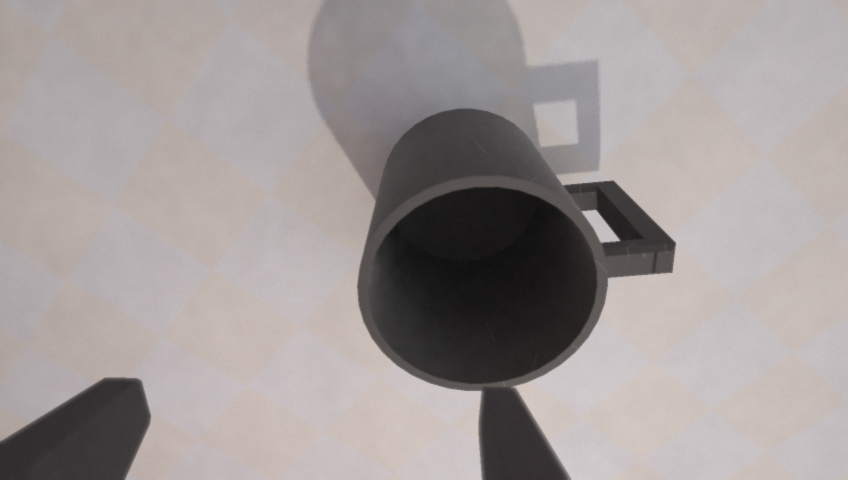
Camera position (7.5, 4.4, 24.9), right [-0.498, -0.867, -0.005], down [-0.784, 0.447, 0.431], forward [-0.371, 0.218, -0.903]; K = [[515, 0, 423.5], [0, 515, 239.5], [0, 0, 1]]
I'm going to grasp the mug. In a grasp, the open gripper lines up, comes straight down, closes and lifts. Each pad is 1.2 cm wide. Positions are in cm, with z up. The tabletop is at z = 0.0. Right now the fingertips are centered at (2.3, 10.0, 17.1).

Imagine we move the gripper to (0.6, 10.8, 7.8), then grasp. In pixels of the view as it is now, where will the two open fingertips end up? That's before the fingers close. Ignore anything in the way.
(283, 261) and (458, 266)

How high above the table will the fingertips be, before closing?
7.8 cm

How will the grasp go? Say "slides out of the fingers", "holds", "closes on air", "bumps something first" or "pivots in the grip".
holds

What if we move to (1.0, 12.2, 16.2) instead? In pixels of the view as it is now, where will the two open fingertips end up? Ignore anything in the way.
(129, 445) and (415, 452)

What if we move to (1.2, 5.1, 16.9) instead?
(386, 331) and (737, 340)
